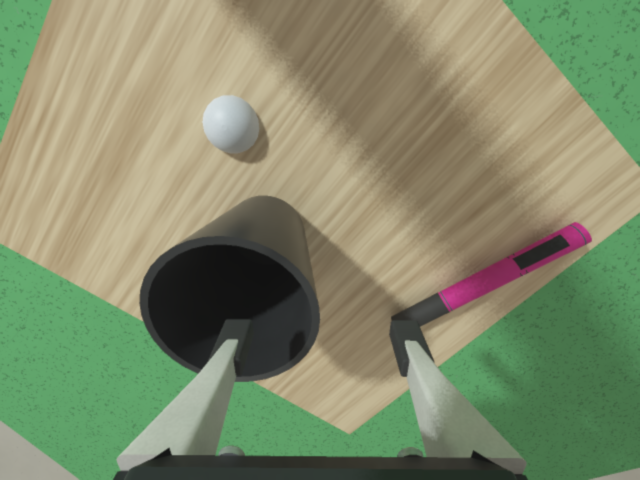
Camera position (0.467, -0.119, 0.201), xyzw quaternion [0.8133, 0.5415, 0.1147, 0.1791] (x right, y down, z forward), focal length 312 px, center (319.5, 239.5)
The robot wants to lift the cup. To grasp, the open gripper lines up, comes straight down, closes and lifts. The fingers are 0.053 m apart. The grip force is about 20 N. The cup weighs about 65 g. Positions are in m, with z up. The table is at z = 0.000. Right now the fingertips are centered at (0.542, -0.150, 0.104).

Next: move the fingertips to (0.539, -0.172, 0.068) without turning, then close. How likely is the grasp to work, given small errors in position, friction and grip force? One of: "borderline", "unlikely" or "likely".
likely
